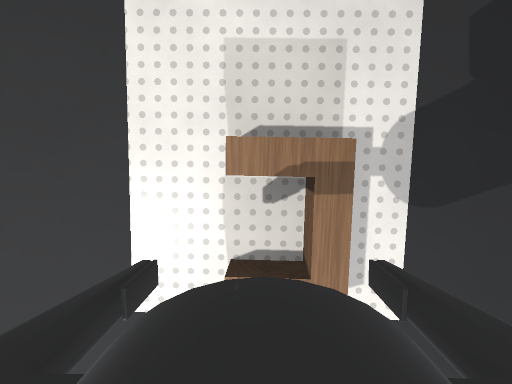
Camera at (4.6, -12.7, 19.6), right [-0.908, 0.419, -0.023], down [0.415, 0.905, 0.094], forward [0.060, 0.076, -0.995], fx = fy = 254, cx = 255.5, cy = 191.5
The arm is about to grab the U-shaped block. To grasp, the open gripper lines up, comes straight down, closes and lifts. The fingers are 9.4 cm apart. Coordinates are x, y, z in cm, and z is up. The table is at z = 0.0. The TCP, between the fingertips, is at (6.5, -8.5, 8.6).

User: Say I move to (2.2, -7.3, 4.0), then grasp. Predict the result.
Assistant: The fingers miss it, and close on air.
